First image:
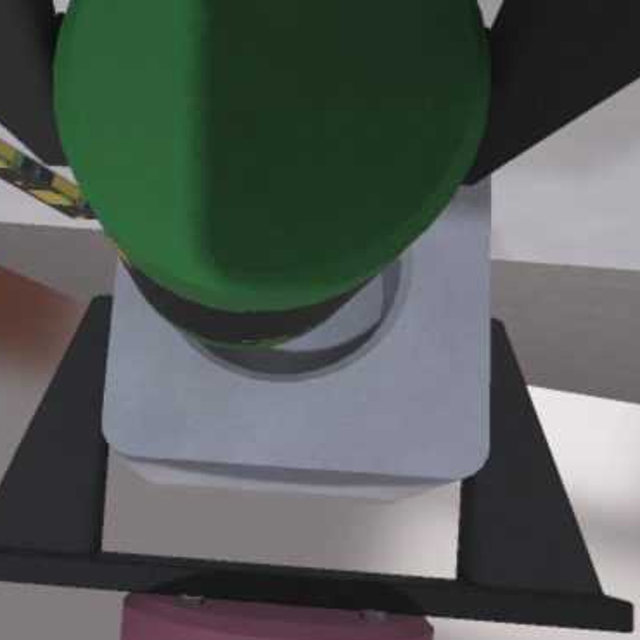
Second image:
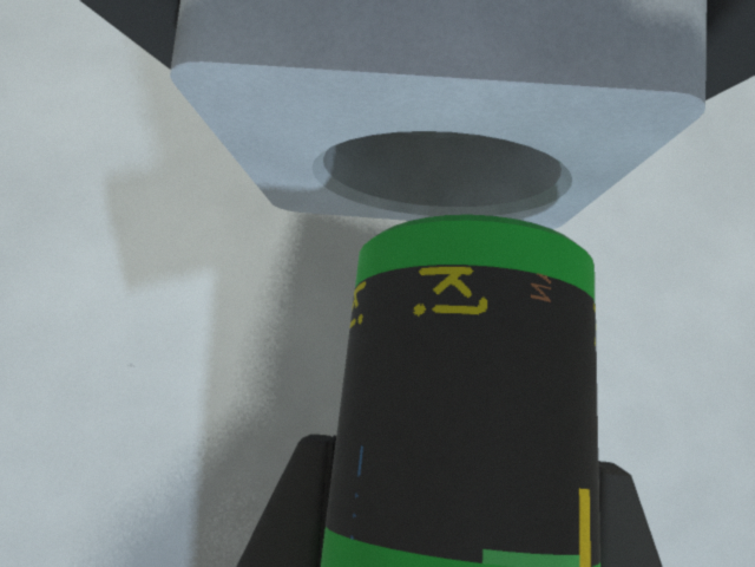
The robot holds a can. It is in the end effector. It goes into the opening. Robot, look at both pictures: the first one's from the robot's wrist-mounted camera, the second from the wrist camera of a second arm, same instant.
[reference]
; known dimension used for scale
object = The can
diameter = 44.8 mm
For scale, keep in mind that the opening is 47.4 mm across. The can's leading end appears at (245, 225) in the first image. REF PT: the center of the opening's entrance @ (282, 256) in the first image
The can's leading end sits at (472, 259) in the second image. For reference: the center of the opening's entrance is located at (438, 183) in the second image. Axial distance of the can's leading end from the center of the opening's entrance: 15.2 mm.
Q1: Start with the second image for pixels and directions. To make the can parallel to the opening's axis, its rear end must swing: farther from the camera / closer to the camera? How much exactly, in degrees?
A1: 10 degrees farther
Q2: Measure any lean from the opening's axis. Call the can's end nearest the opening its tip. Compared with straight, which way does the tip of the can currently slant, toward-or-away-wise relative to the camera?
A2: Away from the camera
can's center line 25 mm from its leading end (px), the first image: (252, 184)
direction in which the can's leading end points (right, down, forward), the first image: [0.05, 0.01, 1.00]
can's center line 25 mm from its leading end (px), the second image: (465, 386)
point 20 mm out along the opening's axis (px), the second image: (431, 280)
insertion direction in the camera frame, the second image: [0.09, -0.99, 0.13]
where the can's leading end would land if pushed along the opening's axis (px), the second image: (477, 185)
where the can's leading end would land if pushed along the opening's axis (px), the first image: (242, 258)
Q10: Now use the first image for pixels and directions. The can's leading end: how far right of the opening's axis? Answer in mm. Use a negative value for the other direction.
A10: -7.6
